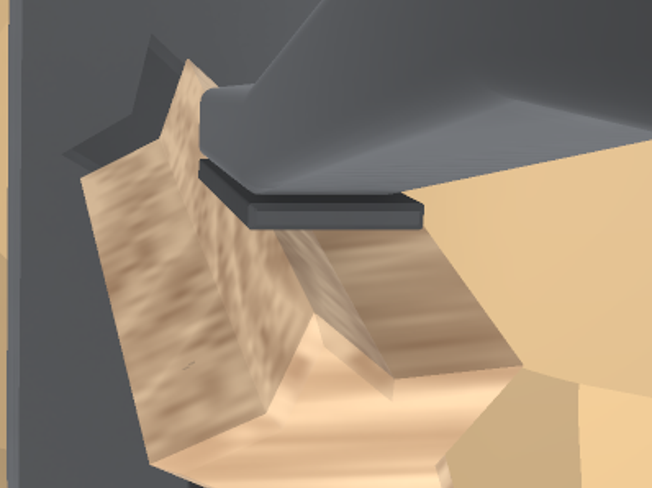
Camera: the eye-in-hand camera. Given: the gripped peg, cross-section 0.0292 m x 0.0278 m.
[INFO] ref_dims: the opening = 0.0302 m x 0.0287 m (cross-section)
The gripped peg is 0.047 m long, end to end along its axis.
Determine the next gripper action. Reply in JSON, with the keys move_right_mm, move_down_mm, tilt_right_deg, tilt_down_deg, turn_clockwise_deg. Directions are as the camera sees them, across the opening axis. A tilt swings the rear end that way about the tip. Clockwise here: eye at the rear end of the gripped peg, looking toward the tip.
{"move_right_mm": -0.2, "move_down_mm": 0.0, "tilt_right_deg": -1, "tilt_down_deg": -21, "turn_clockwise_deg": 0}
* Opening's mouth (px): [185, 154]
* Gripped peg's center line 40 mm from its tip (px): [320, 410]
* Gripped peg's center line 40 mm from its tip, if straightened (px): [330, 254]
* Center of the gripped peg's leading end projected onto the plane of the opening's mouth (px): [187, 154]
